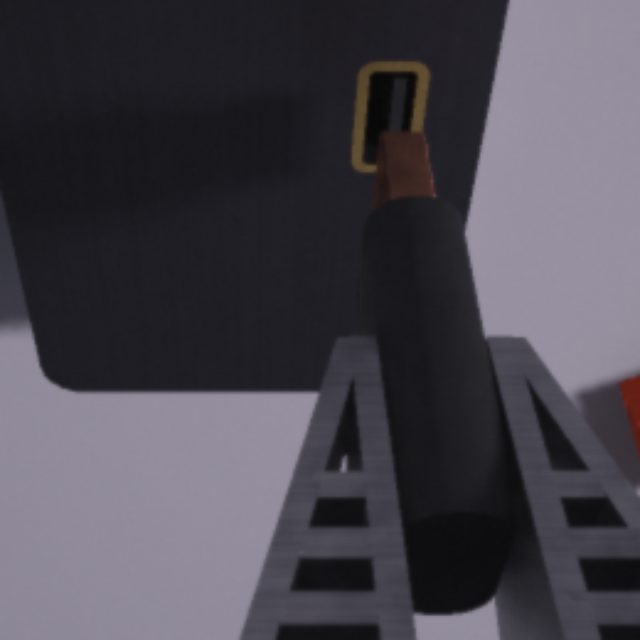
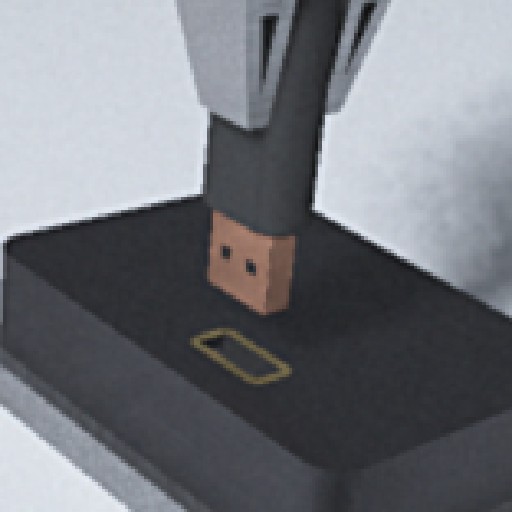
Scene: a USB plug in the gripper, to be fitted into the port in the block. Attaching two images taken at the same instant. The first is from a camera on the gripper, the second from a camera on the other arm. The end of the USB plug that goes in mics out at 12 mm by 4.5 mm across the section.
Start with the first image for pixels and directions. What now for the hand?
It's lined up and straight, so push it straight in.
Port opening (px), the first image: [389, 119]
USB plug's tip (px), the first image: [396, 176]
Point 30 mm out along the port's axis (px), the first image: [416, 323]
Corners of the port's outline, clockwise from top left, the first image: [369, 71], [418, 71], [406, 164], [361, 164]
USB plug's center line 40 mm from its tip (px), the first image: [441, 508]
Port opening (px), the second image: [240, 355]
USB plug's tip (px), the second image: [247, 294]
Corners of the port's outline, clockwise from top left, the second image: [197, 341], [226, 332], [284, 370], [255, 380]
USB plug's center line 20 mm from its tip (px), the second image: [261, 156]
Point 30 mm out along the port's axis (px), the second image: [262, 153]
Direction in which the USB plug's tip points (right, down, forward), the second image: [-0.12, 0.87, 0.47]
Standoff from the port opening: 9.5 mm
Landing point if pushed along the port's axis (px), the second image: [240, 355]
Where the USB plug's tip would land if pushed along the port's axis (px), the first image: [389, 119]
